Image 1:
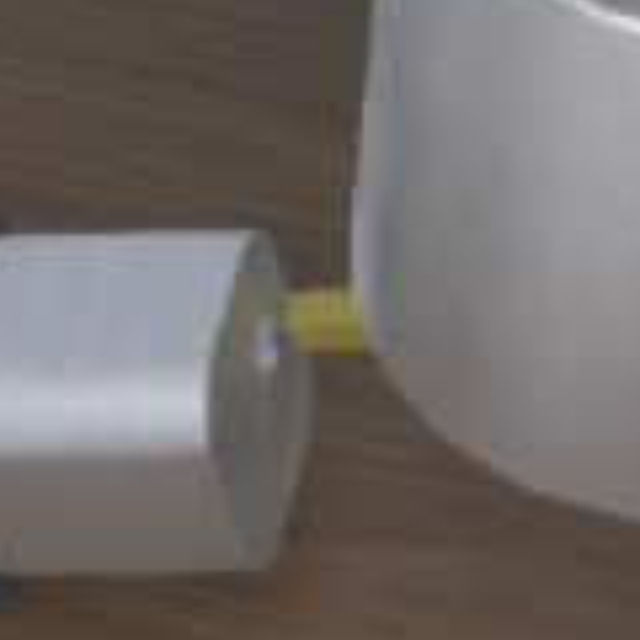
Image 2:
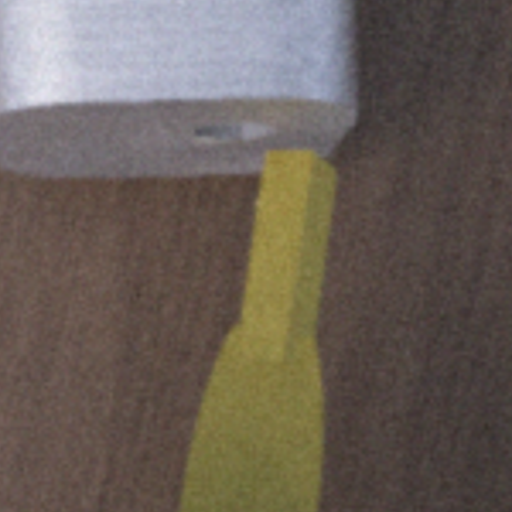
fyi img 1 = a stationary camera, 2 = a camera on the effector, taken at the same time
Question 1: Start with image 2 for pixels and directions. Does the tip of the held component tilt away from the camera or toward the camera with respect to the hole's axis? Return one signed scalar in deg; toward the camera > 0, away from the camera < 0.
-14
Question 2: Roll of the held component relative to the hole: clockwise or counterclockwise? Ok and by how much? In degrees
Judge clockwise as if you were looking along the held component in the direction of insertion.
Counterclockwise, 3 degrees
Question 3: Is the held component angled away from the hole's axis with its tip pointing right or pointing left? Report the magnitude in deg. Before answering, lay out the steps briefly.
Tip at [297, 164]
30 mm back along its center line: [249, 495]
If it were straight, that would be at [303, 505]
The difference has a component of 53.5 px left
At about 11.39 px/mm, that's 53.5 / 11.39 = 4.7 mm
Its back end leans asin(4.7 / 30) = 9° that way, so its tip points right
=> Right, 9 degrees
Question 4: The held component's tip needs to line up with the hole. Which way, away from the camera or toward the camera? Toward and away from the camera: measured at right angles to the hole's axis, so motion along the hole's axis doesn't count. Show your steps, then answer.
Image 2: tip at [297, 164], hole at [234, 133]
Image 1: tip at [301, 318], hole at [265, 343]
Let g be the gap along the axis, d the offset away from image 2's camera, and s the offset to the right in image 2
s ≈ 5.4 mm
In image 2 it looks 2.9 mm out along the axis: 0.98 g + 0.2 d = 2.9
In image 1 it looks -2.7 mm across the axis (down is positive): 0.58 d - 0.82 s = -2.7
Solving: g = 2.4 mm, d = 3.0 mm
=> Toward
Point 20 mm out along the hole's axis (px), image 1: [442, 339]
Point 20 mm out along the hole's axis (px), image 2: [239, 368]
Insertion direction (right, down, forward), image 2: [-0.03, -0.99, -0.12]
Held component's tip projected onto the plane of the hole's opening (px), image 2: [296, 137]
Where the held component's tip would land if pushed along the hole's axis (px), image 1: [281, 319]
